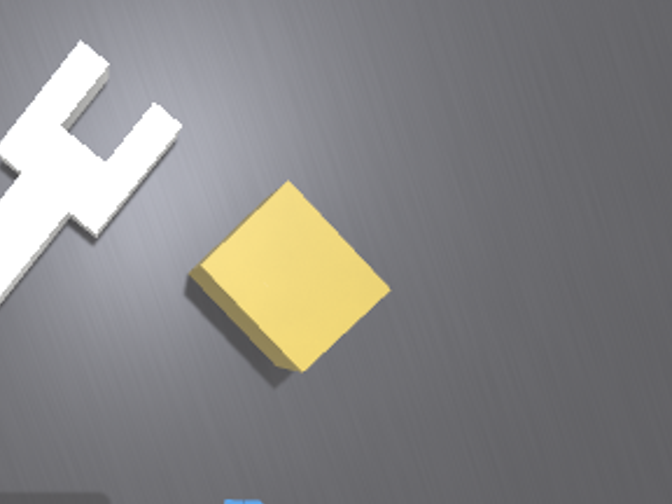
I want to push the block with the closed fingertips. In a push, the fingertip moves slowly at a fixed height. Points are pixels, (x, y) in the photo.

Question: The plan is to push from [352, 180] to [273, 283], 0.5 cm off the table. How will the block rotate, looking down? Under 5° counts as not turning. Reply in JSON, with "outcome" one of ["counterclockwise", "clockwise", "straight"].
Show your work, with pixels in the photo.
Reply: In the photo, it goes mostly down.
The center of mass is at [282, 280]. Projected to the push's height, it's at [273, 283].
The push's line passes through the center of mass.
Pushing down, through the center of mass, slides it with almost no turn.
Answer: {"outcome": "straight"}
